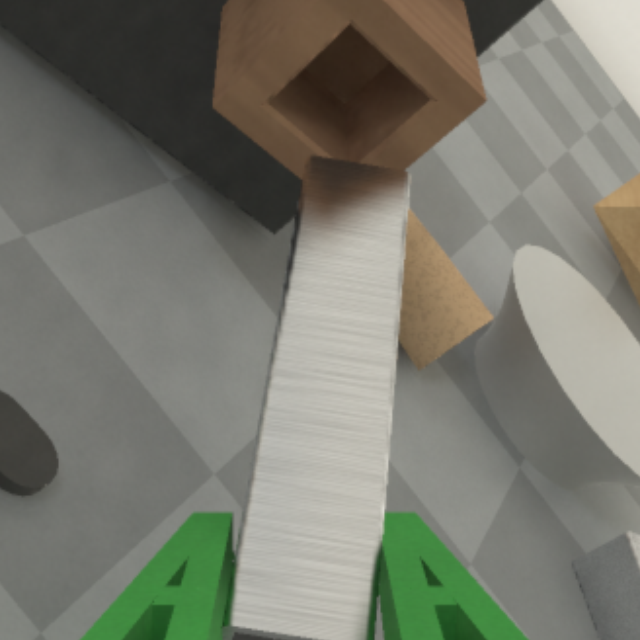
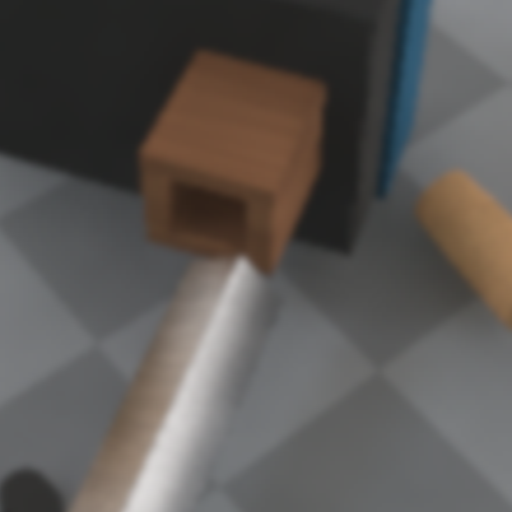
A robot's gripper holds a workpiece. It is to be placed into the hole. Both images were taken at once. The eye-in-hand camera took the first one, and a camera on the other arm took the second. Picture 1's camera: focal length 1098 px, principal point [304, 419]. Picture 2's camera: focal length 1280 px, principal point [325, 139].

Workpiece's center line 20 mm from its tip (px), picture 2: [197, 368]
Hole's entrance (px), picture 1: [349, 104]
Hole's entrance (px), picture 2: [207, 217]
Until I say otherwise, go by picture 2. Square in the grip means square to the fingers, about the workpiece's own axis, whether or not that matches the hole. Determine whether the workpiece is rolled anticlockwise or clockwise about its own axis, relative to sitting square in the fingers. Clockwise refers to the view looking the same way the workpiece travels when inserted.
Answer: Clockwise
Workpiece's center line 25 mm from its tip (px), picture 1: [334, 327]
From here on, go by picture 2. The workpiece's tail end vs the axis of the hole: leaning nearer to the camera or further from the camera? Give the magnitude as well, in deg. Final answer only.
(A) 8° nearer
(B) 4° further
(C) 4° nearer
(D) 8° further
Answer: D
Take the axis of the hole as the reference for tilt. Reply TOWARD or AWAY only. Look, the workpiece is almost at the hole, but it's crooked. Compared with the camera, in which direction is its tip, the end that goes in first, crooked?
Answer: TOWARD
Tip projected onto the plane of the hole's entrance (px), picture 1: [349, 178]
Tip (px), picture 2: [236, 281]
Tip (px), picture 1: [350, 204]
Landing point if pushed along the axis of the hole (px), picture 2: [248, 256]
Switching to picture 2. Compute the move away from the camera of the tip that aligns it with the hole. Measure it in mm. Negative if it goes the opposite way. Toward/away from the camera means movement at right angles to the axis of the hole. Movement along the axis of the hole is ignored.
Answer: -6.0
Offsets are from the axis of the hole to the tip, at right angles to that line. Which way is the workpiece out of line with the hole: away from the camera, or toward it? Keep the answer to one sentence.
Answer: It is out of line away from the camera.
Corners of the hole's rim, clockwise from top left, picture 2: [167, 180], [246, 202], [245, 253], [170, 231]
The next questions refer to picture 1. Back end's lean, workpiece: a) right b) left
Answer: b
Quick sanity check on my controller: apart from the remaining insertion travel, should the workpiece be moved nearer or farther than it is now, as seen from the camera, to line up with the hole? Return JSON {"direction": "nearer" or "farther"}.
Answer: {"direction": "nearer"}
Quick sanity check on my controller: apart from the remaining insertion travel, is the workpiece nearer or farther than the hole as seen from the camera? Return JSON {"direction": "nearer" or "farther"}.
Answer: {"direction": "farther"}
